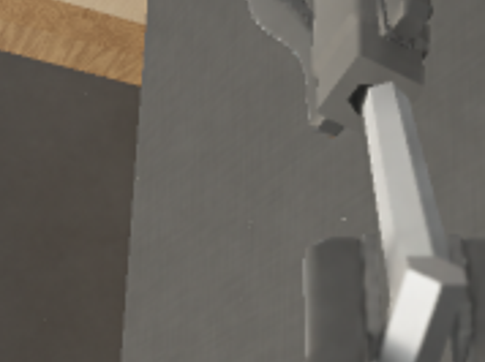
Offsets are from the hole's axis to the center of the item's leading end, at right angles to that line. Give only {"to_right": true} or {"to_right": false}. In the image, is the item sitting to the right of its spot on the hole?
{"to_right": true}
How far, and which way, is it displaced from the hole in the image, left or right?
2.9 mm right
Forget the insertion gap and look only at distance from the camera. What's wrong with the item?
Too close to the camera.
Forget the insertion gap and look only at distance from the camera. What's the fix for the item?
Move it away from the camera.
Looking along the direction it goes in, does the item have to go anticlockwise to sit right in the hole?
No
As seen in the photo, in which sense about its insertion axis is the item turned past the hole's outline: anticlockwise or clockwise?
anticlockwise
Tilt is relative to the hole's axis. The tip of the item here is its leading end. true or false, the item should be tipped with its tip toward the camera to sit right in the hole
true
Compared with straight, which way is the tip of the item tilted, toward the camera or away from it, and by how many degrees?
Away from the camera, 22°
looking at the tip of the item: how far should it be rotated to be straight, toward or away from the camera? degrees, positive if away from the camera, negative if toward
-22°
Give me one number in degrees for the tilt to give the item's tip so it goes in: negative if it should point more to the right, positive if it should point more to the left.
-3°
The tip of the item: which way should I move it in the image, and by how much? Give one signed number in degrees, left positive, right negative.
-3°
